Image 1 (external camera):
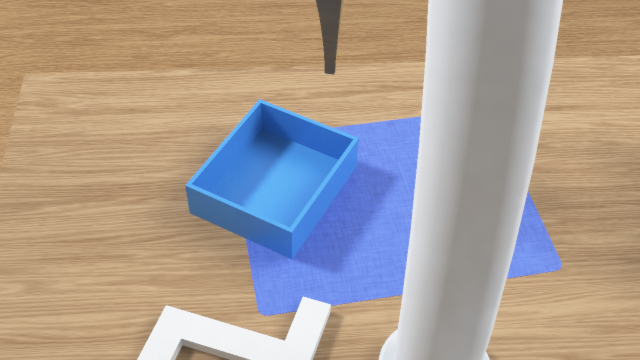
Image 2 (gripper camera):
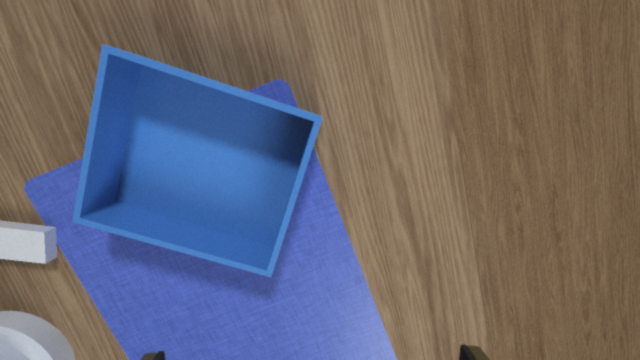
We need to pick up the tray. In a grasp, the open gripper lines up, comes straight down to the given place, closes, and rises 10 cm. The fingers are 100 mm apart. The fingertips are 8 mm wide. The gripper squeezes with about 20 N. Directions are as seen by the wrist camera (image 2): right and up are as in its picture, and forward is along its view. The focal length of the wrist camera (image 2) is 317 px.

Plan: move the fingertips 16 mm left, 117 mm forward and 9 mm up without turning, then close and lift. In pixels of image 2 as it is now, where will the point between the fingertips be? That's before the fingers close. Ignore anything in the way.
[294, 252]

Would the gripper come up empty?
Yes

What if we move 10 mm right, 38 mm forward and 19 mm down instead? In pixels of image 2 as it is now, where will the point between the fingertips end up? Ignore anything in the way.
[336, 352]

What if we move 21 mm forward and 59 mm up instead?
[315, 185]

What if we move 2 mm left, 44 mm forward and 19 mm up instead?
[310, 266]
